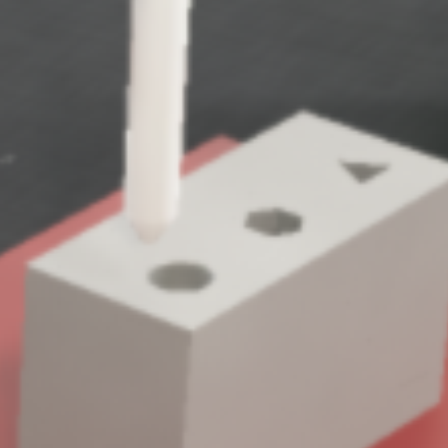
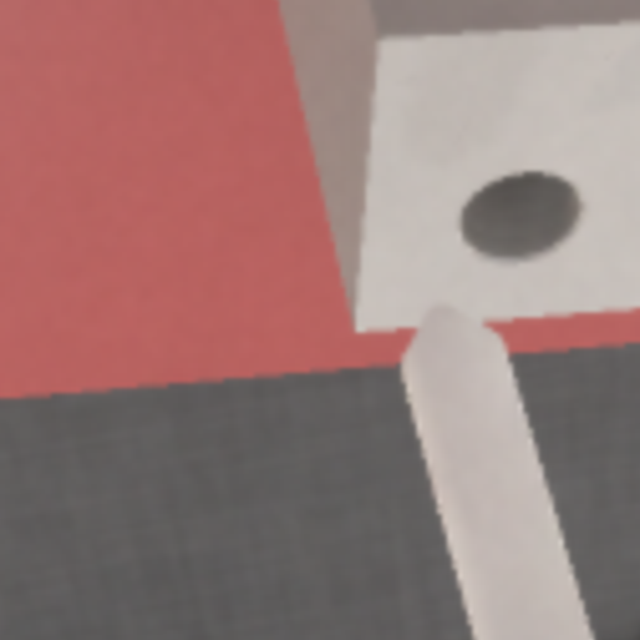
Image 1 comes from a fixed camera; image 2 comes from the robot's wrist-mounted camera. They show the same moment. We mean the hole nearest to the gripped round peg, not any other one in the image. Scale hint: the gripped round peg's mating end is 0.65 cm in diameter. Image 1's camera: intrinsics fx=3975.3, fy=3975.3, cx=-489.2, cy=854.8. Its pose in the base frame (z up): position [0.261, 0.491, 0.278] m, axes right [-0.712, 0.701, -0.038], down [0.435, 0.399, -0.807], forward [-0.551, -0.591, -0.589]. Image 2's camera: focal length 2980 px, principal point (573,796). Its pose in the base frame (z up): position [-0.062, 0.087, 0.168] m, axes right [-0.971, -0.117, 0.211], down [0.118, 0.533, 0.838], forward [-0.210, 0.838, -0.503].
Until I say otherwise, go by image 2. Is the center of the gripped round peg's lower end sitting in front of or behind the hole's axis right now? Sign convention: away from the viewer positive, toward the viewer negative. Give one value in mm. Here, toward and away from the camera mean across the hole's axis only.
-1.9
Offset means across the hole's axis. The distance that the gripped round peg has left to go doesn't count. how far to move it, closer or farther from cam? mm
farther, 1.9 mm
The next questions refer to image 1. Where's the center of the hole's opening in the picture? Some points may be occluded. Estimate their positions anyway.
(180,276)
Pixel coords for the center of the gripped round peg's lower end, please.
(149,241)
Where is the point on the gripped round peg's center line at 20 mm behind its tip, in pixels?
(156,89)
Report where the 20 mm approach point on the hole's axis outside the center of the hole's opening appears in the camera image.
(190,129)
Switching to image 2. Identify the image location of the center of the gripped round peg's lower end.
(440,313)
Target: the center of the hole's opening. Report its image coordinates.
(521,218)
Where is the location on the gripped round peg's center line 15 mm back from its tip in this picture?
(492,497)
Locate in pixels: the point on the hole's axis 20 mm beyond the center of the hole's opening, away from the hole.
(587,461)
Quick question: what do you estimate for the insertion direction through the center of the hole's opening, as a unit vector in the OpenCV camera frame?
[-0.21, -0.84, 0.50]
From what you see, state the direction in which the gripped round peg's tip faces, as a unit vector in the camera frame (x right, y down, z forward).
[-0.23, -0.82, 0.52]
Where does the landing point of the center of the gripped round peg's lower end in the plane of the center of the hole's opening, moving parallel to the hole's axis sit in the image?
(418,225)
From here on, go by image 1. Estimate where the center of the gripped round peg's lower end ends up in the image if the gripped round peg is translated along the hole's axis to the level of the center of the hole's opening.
(145,294)
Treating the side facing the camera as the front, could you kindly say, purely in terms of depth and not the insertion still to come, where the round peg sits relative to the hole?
In front of it
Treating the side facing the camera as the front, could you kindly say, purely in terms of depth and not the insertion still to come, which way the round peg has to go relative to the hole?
Toward the back
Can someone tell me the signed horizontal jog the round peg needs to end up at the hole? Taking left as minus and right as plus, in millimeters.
+4.1 mm
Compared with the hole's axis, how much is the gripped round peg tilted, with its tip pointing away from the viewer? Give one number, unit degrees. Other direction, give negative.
-2
